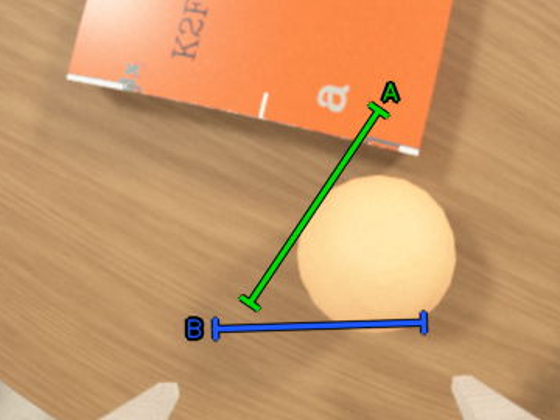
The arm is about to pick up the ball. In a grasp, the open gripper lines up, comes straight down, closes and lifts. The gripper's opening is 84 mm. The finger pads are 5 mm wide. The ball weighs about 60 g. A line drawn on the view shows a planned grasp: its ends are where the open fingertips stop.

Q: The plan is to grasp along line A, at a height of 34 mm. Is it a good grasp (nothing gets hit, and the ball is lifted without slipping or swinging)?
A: No
